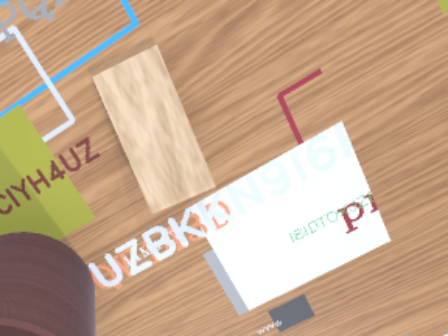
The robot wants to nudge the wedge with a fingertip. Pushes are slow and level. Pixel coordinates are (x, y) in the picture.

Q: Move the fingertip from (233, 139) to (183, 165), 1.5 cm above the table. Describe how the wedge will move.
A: It slides, and turns clockwise by about 25° (seen from above).
